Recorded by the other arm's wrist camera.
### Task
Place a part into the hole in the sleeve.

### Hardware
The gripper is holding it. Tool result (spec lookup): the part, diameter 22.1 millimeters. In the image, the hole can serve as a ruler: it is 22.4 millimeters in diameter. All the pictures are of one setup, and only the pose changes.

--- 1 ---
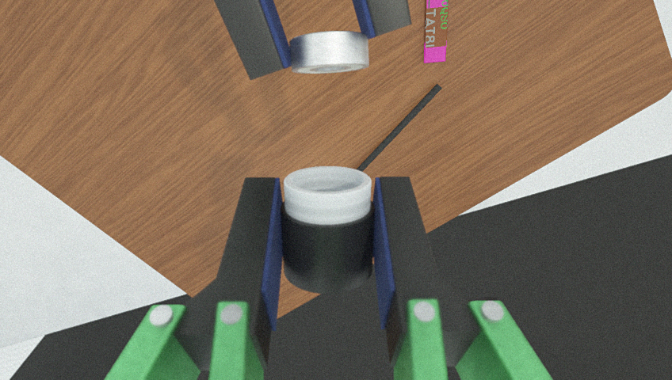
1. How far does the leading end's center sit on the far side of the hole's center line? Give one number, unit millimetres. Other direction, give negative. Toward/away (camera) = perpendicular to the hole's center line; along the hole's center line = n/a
4.7
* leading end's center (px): x=330, y=68
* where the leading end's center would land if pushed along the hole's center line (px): x=330, y=173

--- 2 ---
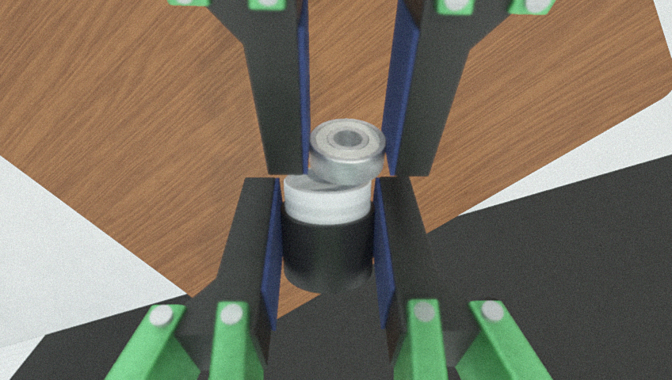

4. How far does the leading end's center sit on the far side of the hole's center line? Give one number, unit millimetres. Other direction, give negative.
0.0
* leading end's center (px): x=346, y=160
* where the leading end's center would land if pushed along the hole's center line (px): x=346, y=178

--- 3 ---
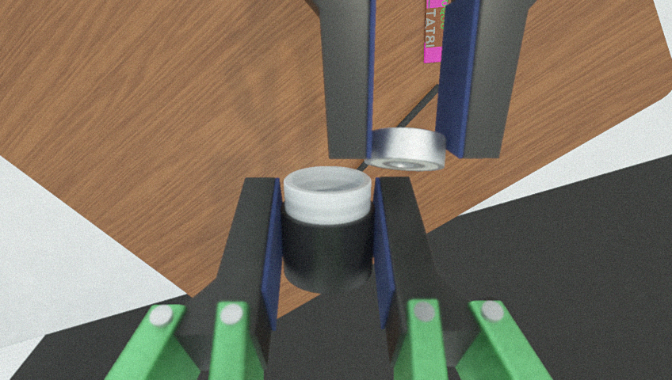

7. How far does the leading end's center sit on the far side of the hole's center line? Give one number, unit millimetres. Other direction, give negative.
-5.2
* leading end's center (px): x=403, y=165
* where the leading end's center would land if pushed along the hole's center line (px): x=402, y=186

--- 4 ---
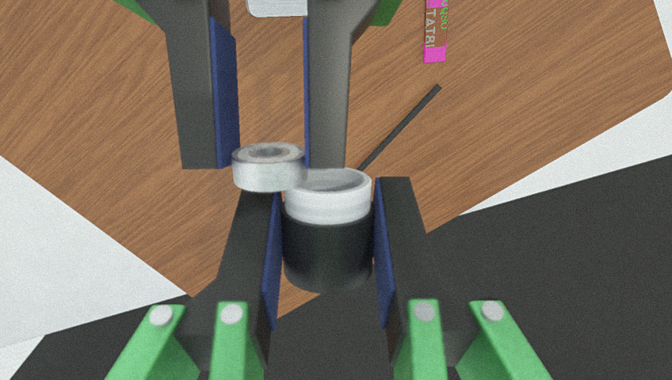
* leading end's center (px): x=271, y=177
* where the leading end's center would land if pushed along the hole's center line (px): x=271, y=179

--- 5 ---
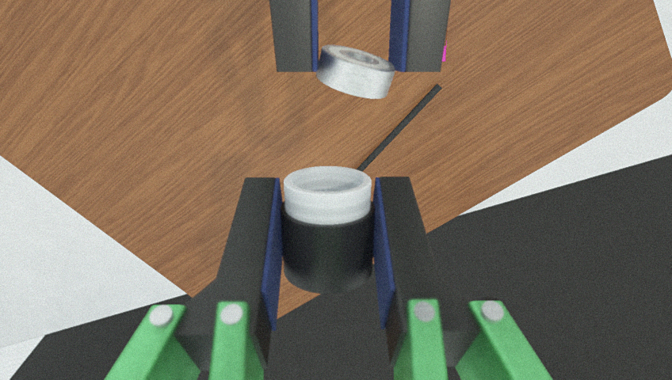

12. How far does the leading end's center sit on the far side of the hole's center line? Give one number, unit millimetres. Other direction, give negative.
8.2
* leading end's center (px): x=351, y=83
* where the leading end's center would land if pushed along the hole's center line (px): x=350, y=170

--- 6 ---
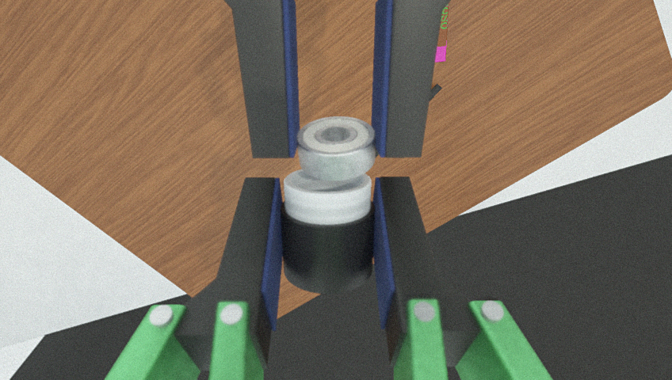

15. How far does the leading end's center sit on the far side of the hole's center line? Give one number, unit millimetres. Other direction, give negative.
-2.4
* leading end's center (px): x=337, y=158
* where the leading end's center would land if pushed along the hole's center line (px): x=337, y=181

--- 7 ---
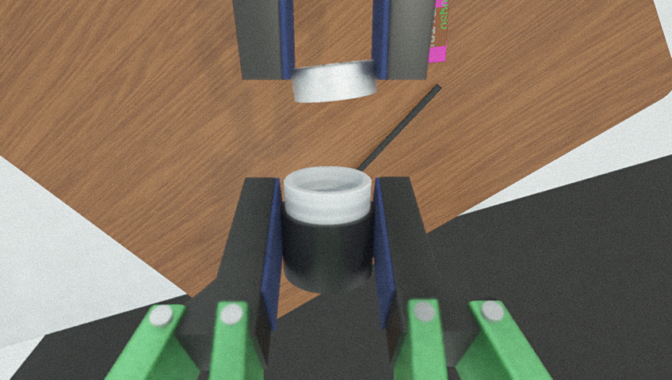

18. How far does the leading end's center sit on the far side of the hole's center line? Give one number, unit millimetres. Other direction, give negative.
-5.5
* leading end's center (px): x=335, y=95
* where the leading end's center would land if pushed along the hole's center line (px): x=335, y=184

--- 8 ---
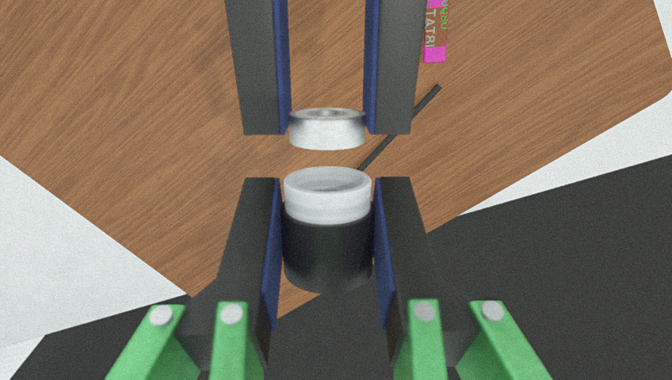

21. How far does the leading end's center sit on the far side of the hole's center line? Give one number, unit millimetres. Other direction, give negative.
0.0
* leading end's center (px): x=327, y=140
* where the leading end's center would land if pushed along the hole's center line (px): x=327, y=178
